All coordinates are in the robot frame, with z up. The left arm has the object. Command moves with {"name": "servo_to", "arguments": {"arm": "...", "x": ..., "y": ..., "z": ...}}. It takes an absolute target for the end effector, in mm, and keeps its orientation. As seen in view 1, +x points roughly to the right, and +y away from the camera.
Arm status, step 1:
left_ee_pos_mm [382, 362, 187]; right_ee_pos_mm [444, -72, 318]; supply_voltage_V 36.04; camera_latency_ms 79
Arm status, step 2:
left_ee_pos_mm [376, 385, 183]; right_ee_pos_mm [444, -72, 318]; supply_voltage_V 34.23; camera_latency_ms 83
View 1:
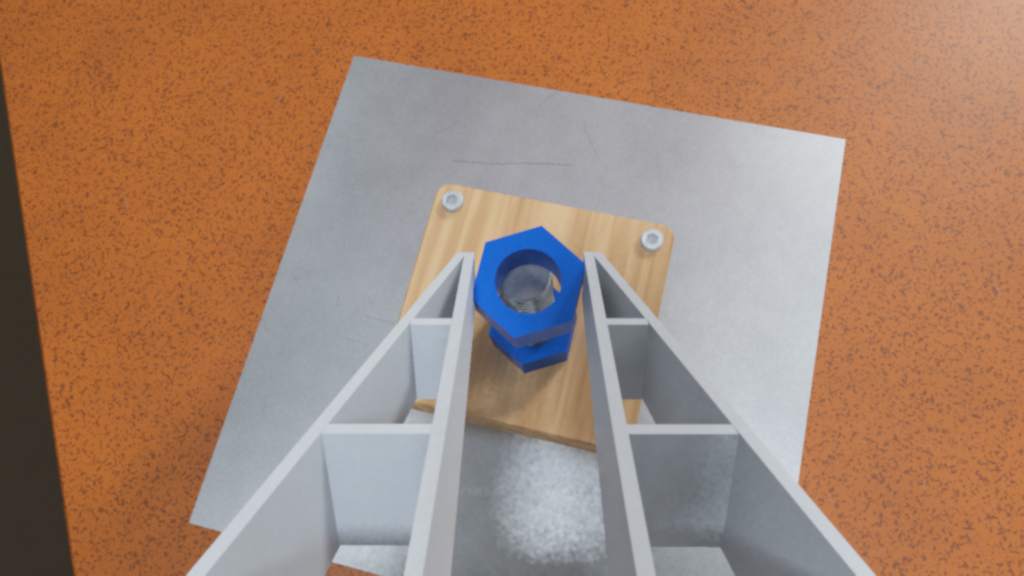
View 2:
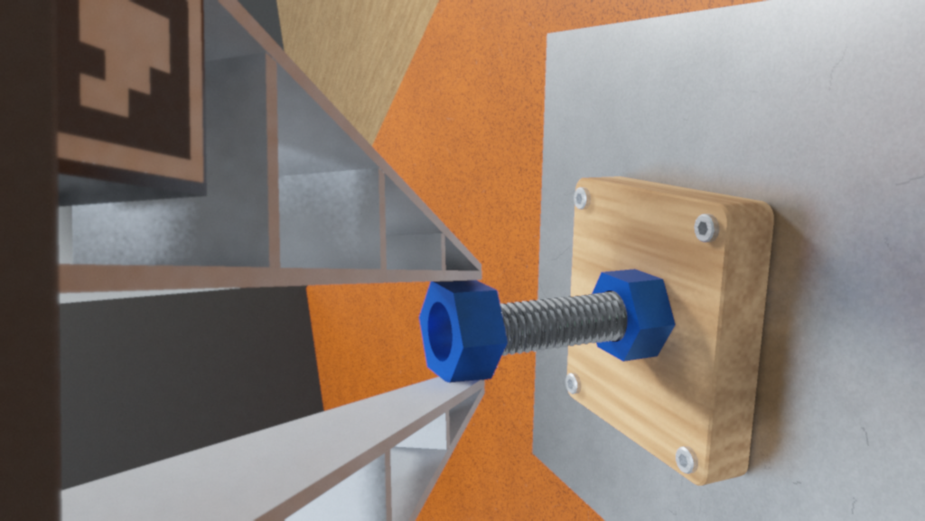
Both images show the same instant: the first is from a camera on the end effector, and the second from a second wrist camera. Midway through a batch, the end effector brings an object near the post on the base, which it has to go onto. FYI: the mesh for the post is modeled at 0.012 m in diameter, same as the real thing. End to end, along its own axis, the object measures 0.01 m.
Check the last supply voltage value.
34.23 V
